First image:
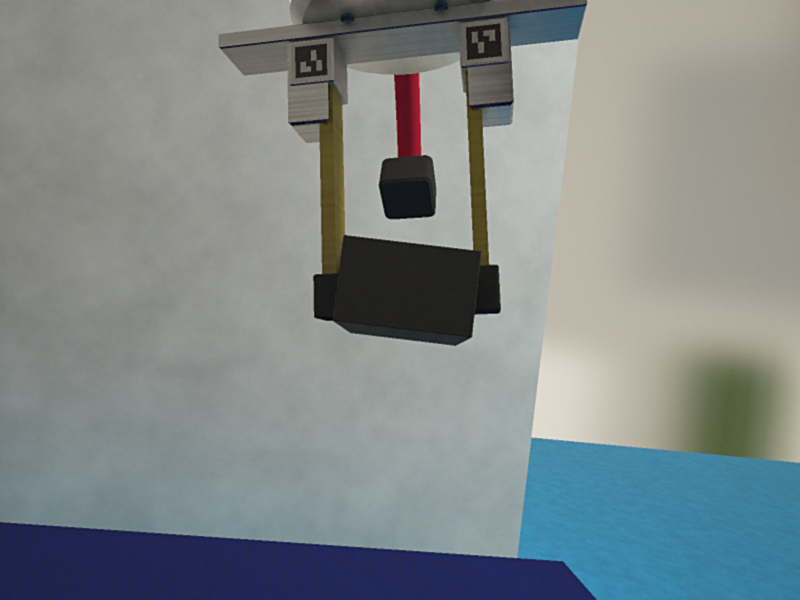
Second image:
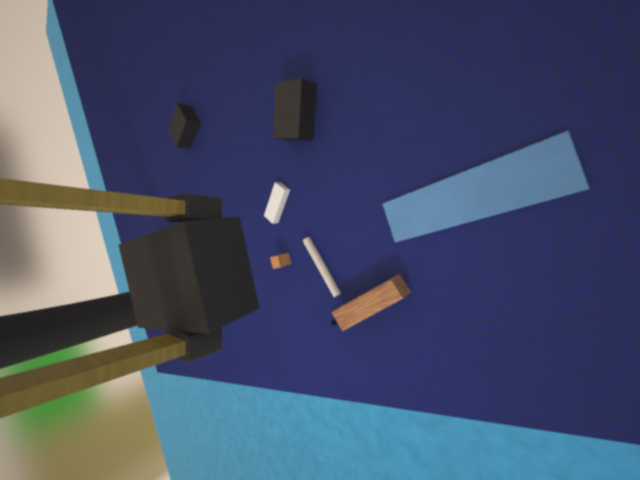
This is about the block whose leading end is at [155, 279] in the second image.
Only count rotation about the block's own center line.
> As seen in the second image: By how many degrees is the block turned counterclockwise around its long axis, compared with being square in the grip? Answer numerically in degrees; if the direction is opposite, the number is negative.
9

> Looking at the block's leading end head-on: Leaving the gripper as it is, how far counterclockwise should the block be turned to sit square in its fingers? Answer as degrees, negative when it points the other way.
9
